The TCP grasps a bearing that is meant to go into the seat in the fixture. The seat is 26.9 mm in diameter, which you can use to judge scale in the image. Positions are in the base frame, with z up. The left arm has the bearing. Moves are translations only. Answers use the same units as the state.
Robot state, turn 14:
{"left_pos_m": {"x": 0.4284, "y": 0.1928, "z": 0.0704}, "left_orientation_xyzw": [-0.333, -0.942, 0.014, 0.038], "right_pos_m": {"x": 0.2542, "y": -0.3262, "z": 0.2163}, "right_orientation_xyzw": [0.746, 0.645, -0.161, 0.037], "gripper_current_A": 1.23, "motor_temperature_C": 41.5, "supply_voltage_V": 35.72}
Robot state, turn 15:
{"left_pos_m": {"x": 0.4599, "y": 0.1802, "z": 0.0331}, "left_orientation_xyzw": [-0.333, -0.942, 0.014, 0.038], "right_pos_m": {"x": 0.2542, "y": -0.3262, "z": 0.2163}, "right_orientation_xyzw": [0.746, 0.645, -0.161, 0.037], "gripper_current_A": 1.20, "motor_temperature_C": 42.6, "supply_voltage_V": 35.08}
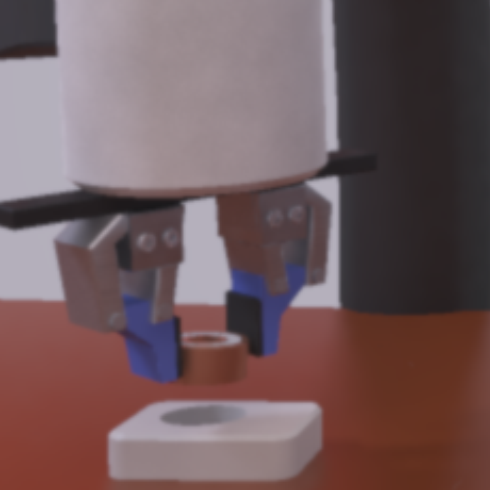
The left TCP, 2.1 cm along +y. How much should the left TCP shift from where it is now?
{"x": 0.0000, "y": 0.0210, "z": 0.0000}
